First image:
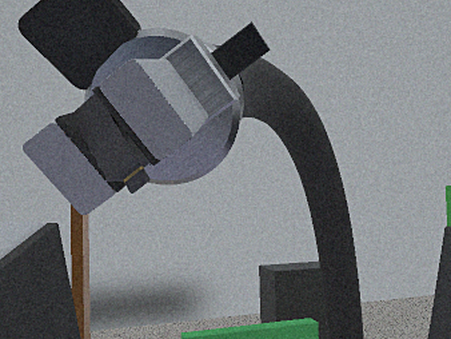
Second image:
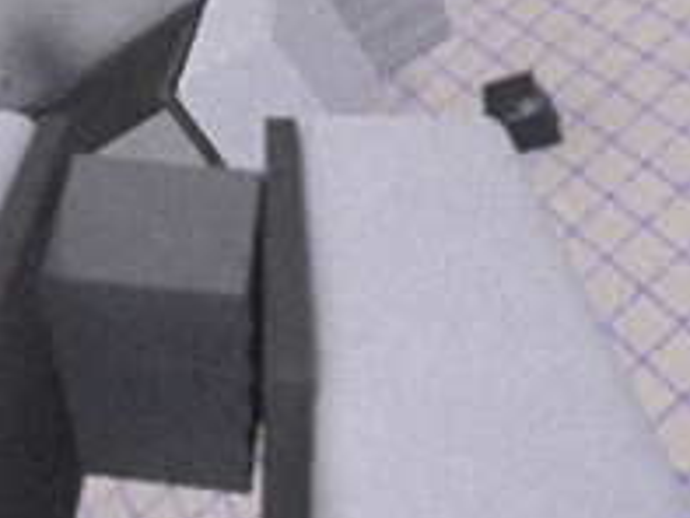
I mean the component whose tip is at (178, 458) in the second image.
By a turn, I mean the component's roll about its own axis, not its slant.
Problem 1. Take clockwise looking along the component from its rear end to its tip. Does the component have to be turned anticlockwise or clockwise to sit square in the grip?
Anticlockwise
